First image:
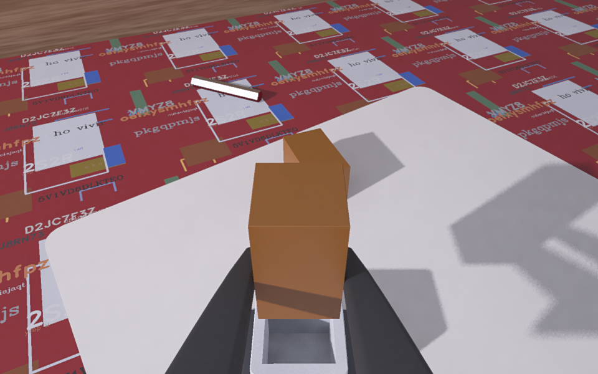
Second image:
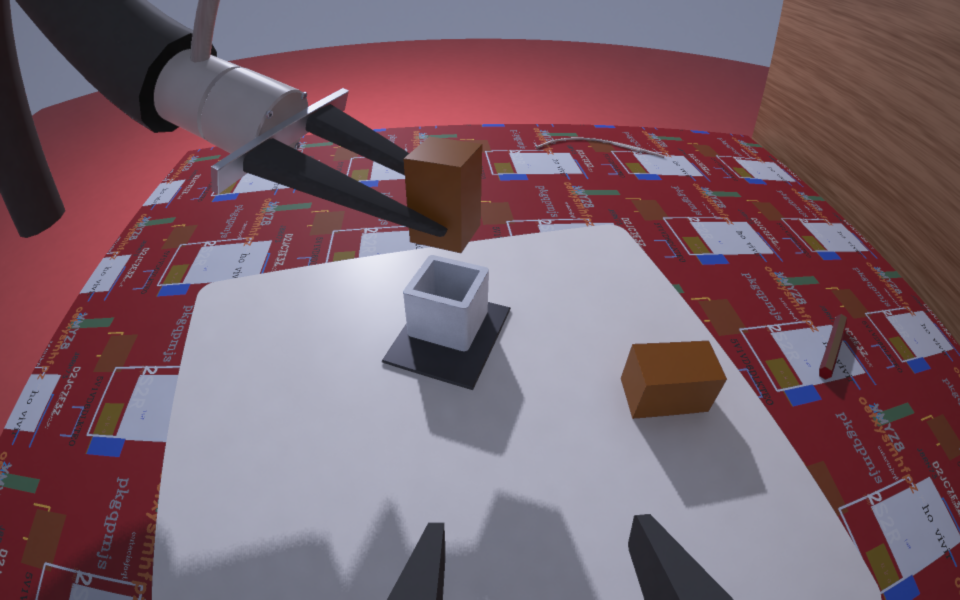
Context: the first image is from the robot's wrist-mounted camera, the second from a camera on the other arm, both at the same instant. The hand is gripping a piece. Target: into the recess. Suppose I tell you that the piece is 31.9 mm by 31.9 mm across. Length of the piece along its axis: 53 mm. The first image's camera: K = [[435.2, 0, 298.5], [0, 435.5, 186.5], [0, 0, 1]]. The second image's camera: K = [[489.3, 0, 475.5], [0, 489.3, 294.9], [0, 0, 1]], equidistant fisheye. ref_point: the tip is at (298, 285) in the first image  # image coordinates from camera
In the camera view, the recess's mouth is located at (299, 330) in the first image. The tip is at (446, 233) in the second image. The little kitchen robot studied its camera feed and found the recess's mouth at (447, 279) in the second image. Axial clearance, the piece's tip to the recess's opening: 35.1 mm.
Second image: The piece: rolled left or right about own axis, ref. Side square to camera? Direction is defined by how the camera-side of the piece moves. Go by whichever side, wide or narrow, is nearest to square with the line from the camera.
left
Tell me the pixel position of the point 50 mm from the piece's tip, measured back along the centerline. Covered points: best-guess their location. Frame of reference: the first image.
(299, 198)
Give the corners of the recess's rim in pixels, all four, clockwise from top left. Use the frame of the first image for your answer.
(266, 300), (331, 300), (336, 363), (262, 363)
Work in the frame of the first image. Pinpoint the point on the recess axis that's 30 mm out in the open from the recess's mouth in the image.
(298, 292)
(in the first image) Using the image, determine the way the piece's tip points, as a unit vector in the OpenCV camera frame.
[0.00, 0.75, 0.67]
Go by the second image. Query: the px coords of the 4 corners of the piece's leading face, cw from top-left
(432, 215), (480, 225), (461, 254), (409, 242)
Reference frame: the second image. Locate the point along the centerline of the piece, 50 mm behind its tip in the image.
(444, 156)
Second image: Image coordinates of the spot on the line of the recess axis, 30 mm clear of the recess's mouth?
(445, 240)
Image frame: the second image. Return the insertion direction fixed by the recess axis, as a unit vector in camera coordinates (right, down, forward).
[-0.02, 0.76, 0.65]
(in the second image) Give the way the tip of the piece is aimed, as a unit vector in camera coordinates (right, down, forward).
[-0.01, 0.76, 0.65]
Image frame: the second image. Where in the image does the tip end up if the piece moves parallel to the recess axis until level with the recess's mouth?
(447, 279)
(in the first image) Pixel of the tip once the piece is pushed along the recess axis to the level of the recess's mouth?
(299, 329)
